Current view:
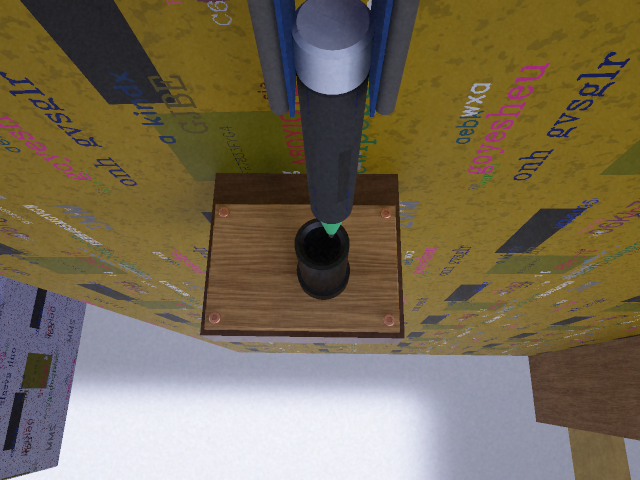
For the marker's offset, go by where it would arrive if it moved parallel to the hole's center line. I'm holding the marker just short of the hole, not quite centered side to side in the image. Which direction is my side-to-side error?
Rightward.

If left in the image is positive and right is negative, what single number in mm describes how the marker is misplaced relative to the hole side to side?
-3.8 mm

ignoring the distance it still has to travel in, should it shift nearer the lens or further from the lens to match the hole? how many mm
nearer the lens, 2.4 mm

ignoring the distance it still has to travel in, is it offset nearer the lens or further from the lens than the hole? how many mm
further from the lens, 2.4 mm
